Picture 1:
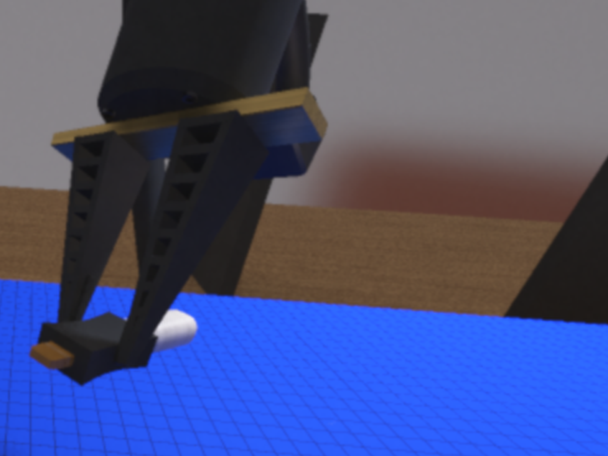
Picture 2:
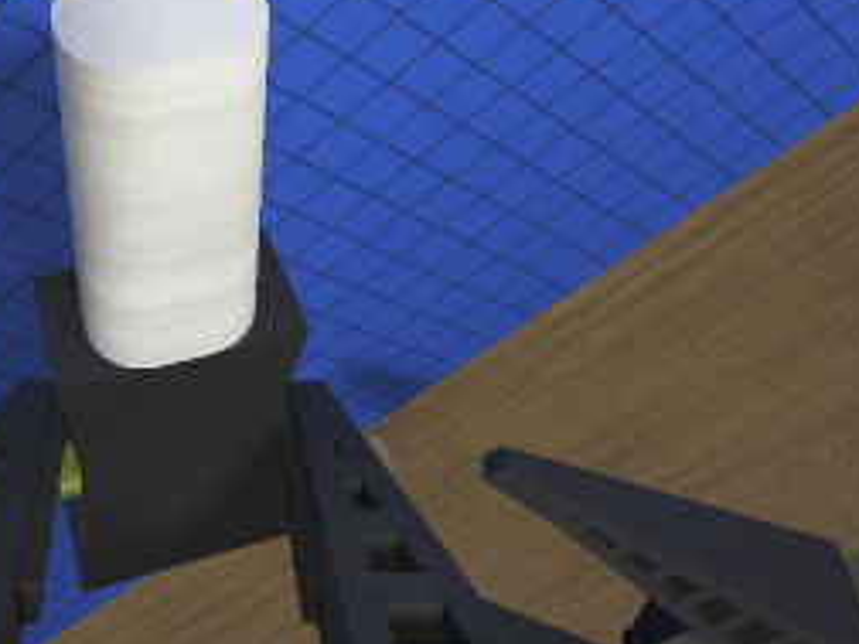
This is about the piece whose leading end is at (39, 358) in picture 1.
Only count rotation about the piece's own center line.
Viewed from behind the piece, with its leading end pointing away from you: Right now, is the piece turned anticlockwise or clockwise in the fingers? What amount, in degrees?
Anticlockwise, 15 degrees

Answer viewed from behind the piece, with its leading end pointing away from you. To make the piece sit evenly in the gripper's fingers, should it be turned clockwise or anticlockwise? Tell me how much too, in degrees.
Clockwise, 15 degrees
